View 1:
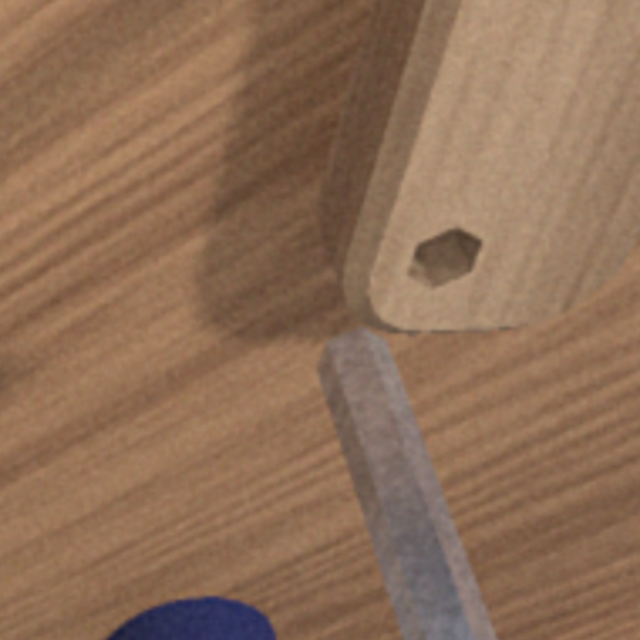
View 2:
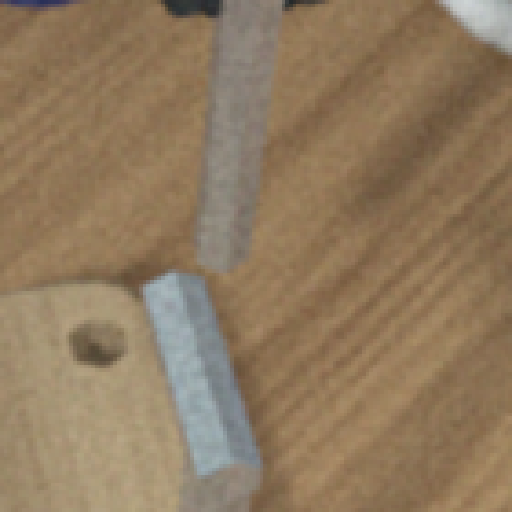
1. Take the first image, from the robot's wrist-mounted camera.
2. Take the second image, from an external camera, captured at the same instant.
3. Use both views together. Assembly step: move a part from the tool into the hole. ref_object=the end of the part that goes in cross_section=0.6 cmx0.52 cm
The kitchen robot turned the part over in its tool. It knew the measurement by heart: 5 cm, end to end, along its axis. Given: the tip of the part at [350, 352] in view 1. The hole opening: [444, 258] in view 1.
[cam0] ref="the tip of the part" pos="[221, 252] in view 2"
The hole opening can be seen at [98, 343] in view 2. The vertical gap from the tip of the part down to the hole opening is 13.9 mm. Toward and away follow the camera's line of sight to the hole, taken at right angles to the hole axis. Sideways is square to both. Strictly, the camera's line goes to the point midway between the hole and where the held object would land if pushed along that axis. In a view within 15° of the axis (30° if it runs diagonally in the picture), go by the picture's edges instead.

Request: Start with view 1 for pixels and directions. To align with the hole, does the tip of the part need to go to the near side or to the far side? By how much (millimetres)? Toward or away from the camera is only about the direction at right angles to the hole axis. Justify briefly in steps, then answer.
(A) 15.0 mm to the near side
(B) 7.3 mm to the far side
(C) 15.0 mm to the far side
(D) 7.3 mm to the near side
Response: View 1: tip at [350, 352], hole at [444, 258]
View 2: tip at [221, 252], hole at [98, 343]
Let g be the gap along the axis, d the offset away from view 1's camera, and s the offset to the right in view 1
s ≈ -9.7 mm
In view 1 it looks 3.6 mm out along the axis: 0.67 g + 0.74 d + 0.03 s = 3.6
In view 2 it looks 12.0 mm across the axis (right is positive): -0.71 d - 0.7 s = 12.0
Solving: g = 13.9 mm, d = -7.3 mm
=> B
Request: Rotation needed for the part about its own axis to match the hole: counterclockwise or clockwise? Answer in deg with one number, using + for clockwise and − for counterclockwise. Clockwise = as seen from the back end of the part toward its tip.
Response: -4
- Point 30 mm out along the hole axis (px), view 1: [542, 489]
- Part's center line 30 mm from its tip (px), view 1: [441, 615]
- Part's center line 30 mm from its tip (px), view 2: [244, 41]
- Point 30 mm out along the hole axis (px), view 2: [106, 154]
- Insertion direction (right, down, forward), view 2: [0.00, 0.56, 0.83]
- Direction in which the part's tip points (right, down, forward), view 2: [0.00, 0.56, 0.83]
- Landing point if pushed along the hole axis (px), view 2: [211, 334]
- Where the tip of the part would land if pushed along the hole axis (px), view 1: [315, 253]
